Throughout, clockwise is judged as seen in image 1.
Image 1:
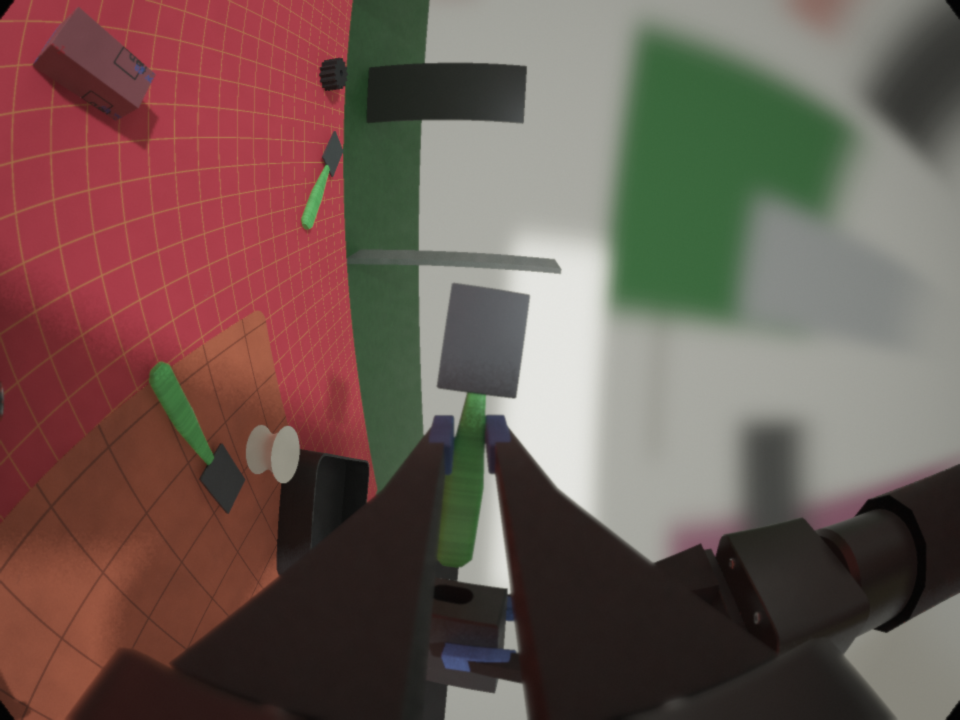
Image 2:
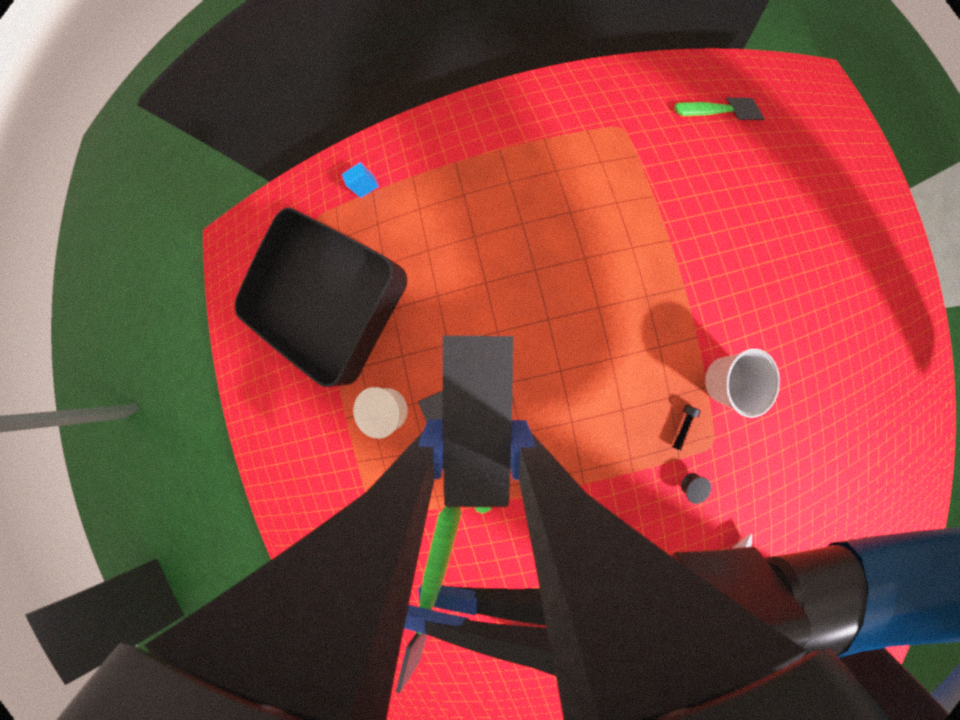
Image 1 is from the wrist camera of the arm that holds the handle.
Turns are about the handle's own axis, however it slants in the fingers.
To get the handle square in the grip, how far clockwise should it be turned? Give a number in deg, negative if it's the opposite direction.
1
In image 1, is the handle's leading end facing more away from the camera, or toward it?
Away
